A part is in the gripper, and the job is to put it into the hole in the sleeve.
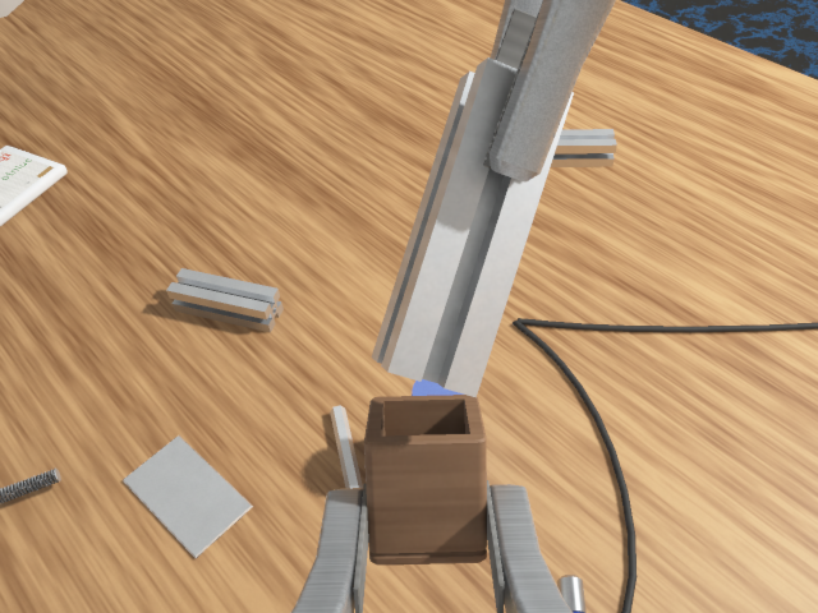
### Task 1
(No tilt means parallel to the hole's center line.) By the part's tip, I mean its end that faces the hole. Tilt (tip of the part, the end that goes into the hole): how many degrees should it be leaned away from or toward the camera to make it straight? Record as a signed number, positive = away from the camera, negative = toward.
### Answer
14.5°
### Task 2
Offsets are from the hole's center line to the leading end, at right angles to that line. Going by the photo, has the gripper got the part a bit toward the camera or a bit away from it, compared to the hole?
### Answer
A bit toward the camera, 8.1 mm.
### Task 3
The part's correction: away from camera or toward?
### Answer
Away from the camera.
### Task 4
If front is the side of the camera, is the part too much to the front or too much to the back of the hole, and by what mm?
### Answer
Too much to the front, 8.1 mm.
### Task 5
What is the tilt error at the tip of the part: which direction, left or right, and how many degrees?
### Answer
Left, 19.2°
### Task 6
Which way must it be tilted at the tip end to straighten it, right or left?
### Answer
right
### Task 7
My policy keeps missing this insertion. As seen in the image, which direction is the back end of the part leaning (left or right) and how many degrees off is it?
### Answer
Right, 19.2 degrees
